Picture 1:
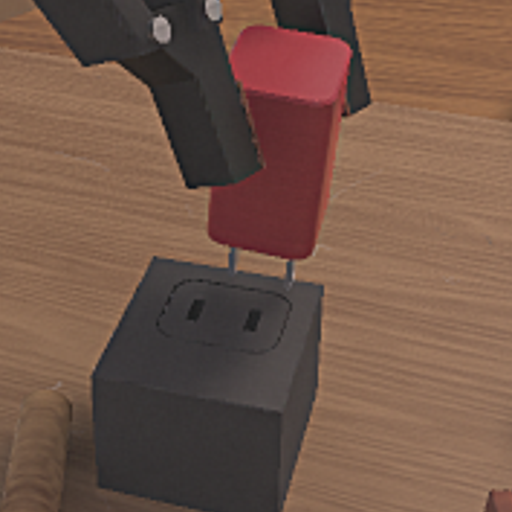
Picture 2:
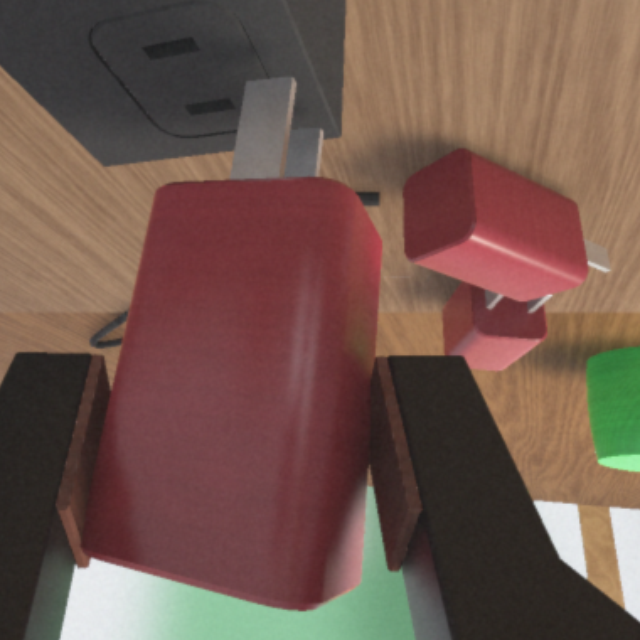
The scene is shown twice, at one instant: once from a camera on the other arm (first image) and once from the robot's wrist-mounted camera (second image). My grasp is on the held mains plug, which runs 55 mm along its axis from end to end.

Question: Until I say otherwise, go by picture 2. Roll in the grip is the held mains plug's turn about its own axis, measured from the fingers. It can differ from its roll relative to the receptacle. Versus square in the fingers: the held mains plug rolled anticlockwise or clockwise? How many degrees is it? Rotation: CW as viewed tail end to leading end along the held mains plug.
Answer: 23° anticlockwise
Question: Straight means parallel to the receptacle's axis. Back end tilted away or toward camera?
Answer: away
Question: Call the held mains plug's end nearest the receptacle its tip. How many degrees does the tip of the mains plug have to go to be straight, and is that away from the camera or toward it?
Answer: 6°, away from the camera
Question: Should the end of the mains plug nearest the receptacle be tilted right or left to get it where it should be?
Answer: left
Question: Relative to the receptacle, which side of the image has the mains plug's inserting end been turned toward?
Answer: Right
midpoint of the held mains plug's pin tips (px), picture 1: [261, 274]
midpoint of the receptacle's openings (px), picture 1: [224, 314]
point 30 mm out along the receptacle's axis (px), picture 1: [225, 197]
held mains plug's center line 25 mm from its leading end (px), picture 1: [272, 185]
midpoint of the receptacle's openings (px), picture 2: [191, 79]
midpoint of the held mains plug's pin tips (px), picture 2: [287, 106]
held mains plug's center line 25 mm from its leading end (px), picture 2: [263, 283]
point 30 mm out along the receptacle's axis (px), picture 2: [154, 281]
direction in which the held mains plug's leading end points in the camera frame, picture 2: [0.15, -0.92, 0.37]
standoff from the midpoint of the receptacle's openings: 2.9 mm
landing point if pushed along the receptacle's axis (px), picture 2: [288, 89]
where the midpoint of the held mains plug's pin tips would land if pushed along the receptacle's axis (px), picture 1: [261, 284]
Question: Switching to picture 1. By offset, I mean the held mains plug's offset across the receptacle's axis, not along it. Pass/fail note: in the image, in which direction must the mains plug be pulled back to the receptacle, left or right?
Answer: Left
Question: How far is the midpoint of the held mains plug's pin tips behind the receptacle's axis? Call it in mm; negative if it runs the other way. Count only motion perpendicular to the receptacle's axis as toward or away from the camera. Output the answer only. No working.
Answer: 11.1
